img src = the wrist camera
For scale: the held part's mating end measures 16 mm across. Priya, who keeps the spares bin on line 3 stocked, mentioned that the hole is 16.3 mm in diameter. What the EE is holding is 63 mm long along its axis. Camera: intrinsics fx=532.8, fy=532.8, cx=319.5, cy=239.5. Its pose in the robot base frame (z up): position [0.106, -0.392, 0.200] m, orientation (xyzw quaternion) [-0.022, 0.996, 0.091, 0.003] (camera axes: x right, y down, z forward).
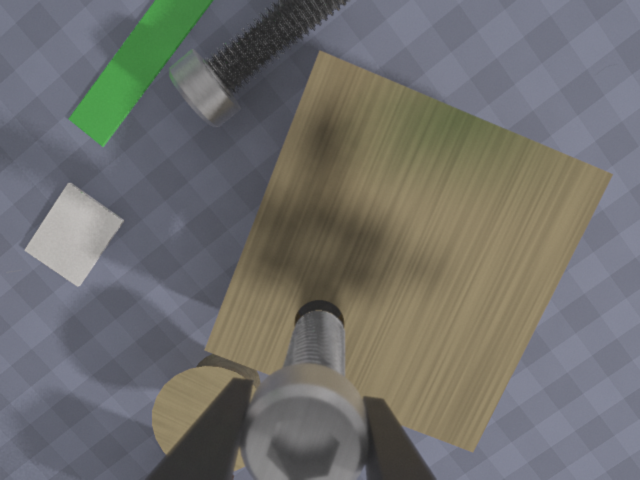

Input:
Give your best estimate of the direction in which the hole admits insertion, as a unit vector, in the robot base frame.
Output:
[0.00, 0.00, -1.00]
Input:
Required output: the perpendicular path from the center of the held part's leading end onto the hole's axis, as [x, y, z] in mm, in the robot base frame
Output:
[0.0, 0.1, 0.0]
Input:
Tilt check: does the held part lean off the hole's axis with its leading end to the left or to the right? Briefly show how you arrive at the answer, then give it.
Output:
Leading end at (319, 334)
50 mm back along its center line: (307, 416)
If it were straight, that would be at (316, 418)
The difference has a component of 8.7 px to the left
At about 4.71 px/mm, that's 8.7 / 4.71 = 1.8 mm
Its rear end leans asin(1.8 / 50) = 2° that way, so its leading end points to the right
Final answer: Right
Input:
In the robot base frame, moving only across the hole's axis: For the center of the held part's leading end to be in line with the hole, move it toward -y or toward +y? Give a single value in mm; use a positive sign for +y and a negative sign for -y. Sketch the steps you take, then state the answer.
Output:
Move to the right ≈ 0.0 mm, along [-1.00, -0.01, 0.00]
Move further from the camera ≈ 0.1 mm, along [-0.01, 1.00, 0.00]
y: 0.0 × -0.01 + 0.1 × 1.0 = 0.1 mm
Final answer: 0.1
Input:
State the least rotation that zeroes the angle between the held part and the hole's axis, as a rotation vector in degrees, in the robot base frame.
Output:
[0, -2, 0]
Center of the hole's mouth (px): (319, 324)
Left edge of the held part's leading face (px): (295, 333)
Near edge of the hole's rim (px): (320, 299)
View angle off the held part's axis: 20°
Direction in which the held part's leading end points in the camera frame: [0.05, -0.17, 0.98]
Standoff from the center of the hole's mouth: 9.3 mm
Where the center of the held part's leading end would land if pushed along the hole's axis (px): (319, 324)
